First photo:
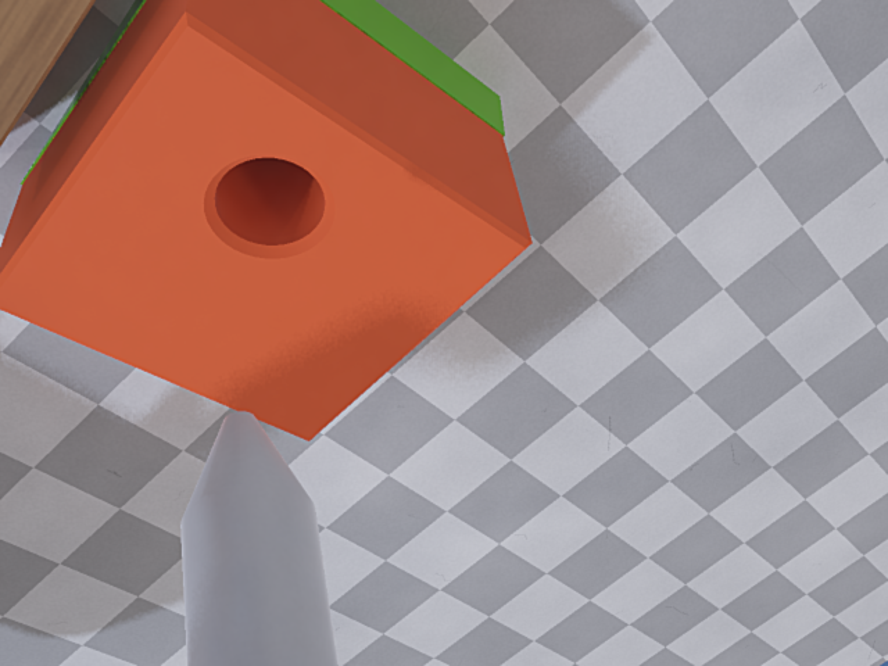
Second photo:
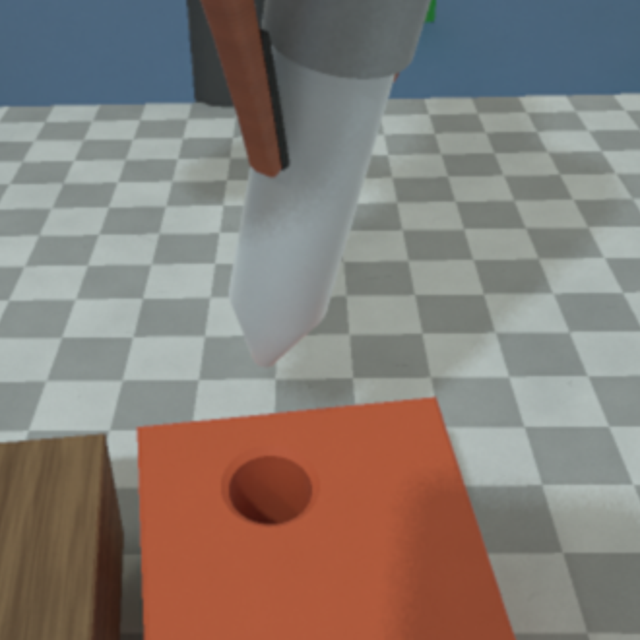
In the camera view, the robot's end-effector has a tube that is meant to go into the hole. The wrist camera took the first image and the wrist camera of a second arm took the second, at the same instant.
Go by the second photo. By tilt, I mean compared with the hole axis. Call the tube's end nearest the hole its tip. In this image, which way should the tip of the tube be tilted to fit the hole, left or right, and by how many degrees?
Right, 10 degrees
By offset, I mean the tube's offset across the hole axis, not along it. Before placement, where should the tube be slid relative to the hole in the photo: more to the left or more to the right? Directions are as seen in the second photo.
It should be slid more to the right.
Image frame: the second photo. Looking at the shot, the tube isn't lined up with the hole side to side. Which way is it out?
Left
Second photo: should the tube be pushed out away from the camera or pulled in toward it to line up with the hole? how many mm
pushed out away from the camera, 3.7 mm
